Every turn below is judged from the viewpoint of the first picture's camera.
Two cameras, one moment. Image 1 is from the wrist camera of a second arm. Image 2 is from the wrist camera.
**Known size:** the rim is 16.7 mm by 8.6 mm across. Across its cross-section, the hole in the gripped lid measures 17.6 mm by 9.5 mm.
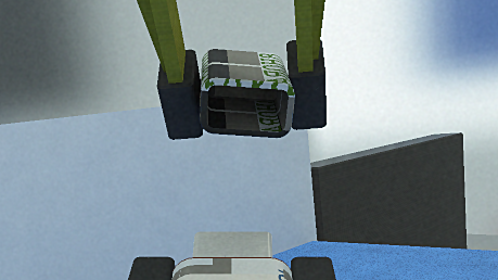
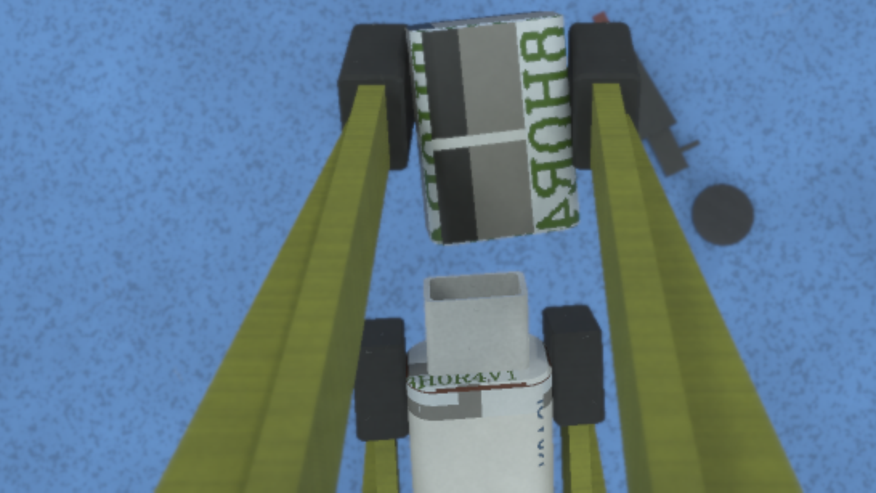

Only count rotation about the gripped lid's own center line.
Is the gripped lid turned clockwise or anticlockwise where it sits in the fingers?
Clockwise
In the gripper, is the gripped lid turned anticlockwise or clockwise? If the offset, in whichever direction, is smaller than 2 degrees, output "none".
Clockwise
